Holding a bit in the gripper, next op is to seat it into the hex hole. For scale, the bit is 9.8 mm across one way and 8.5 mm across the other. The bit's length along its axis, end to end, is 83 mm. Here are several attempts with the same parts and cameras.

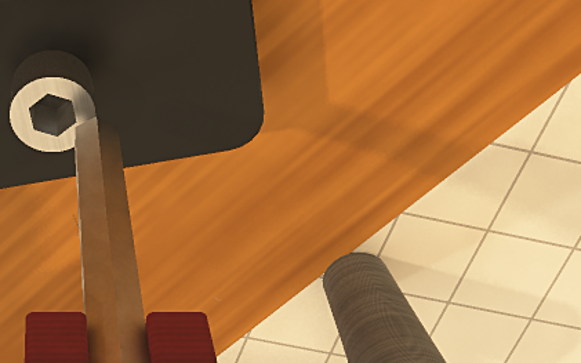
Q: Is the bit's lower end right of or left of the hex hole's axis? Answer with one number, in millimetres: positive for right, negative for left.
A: 8.5
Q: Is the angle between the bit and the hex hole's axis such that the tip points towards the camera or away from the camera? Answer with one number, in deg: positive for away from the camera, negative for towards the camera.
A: 0.0
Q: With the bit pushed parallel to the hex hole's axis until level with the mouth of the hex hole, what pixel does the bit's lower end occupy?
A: [94, 120]

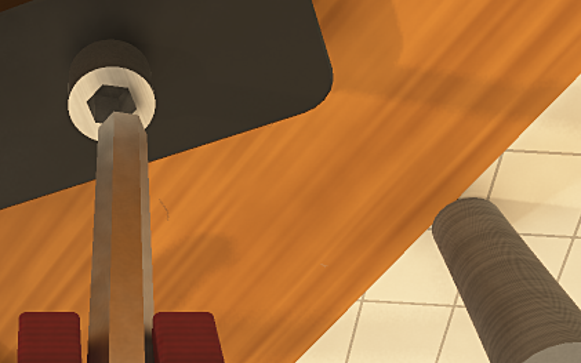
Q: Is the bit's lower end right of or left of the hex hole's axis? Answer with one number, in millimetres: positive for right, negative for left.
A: 1.9
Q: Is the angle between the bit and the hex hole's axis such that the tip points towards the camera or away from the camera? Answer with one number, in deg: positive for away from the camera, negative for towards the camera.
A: -0.7
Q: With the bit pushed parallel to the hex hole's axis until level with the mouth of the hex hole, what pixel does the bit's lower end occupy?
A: [121, 116]

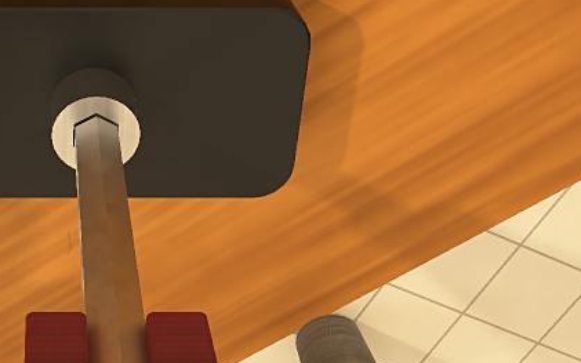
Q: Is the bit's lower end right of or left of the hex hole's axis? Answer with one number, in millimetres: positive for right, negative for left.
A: 0.0
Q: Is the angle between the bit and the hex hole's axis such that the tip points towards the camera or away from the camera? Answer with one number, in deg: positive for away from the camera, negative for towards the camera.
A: 0.0
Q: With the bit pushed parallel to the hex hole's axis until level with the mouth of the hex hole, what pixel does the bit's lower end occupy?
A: [95, 135]

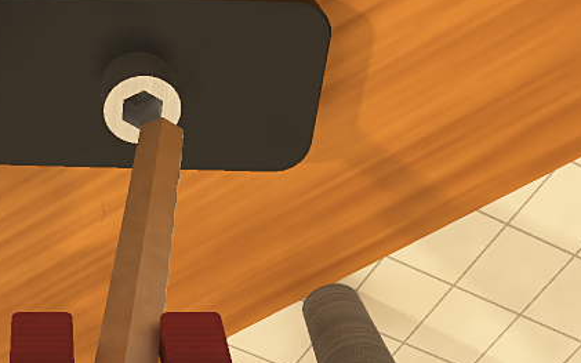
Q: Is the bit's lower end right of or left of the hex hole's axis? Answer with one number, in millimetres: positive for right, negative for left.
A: 2.9
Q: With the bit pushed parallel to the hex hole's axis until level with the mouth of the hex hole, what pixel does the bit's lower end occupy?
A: [148, 77]

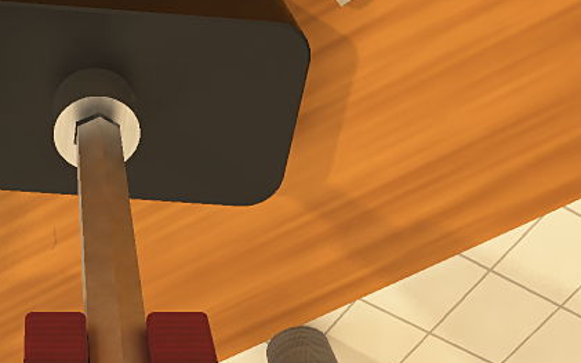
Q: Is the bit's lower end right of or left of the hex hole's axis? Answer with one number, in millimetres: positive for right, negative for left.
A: 0.2
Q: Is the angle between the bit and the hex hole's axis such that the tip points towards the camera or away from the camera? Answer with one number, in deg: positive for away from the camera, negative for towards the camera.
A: 0.1
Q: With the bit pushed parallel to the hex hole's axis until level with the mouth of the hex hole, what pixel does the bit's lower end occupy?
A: [97, 127]

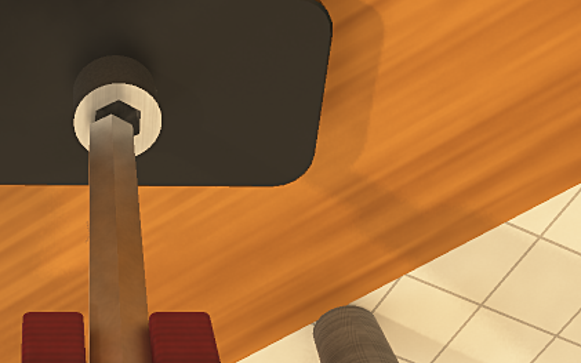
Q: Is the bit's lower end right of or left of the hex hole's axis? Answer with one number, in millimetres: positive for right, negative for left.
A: -1.6
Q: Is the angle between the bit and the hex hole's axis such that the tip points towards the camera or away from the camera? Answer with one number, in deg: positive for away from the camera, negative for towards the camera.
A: -0.2
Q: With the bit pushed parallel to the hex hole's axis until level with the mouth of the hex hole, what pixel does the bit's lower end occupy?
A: [110, 128]

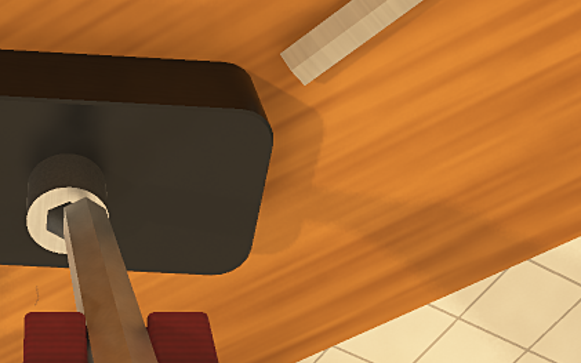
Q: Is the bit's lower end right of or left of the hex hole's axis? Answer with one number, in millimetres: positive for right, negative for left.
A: 3.4
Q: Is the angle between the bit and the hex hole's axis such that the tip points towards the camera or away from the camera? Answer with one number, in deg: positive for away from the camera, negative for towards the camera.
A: 20.0
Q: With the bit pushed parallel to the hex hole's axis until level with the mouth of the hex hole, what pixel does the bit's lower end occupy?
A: [83, 201]

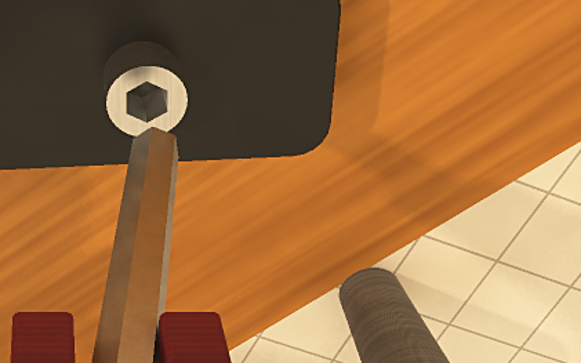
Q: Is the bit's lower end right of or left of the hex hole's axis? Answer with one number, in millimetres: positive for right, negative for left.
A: 0.0
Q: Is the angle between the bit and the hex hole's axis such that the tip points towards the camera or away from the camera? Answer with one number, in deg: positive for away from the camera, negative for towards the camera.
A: 4.1
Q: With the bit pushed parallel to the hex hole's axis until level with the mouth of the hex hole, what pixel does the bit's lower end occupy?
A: [146, 102]
